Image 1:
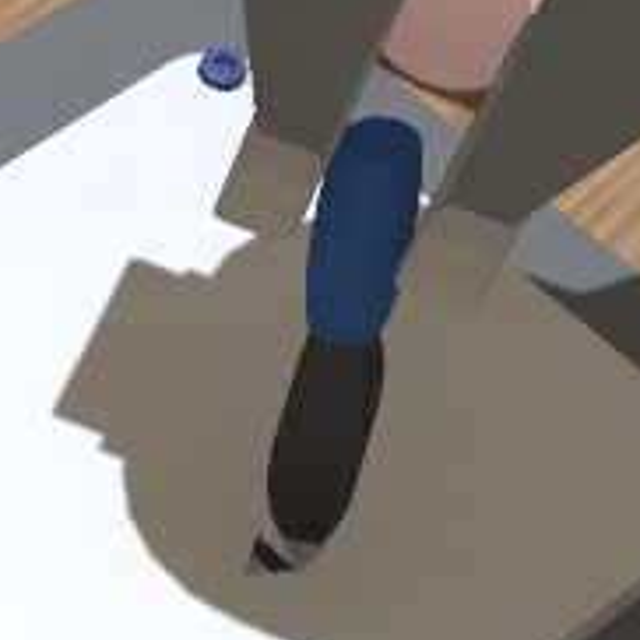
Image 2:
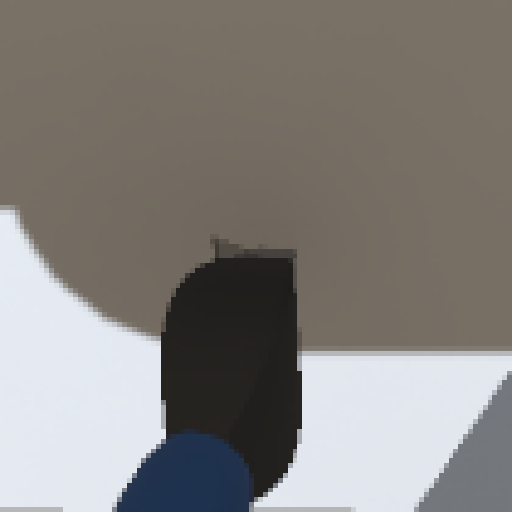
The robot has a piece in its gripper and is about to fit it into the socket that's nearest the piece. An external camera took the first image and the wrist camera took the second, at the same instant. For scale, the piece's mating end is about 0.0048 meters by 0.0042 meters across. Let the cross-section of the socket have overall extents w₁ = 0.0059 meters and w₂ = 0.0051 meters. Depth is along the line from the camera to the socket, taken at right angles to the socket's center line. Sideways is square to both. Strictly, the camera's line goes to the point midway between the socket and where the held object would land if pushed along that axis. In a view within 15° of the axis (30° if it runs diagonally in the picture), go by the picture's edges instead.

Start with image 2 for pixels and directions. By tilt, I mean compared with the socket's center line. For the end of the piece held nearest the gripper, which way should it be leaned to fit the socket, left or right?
right
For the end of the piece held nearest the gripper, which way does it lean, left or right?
left
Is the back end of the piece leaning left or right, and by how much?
Left, 12°
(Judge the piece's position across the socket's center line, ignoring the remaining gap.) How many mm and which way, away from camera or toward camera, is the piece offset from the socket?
0.9 mm toward the camera.
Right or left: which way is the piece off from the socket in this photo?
It's off to the right.
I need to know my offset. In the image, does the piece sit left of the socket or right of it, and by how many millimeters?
Right of it, 3.6 mm
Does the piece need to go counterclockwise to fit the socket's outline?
No
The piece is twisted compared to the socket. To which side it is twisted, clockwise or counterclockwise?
Counterclockwise
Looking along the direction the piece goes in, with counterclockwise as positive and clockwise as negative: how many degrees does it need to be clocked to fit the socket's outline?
-30°
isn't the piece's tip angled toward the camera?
no
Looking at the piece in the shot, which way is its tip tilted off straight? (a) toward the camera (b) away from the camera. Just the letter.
b
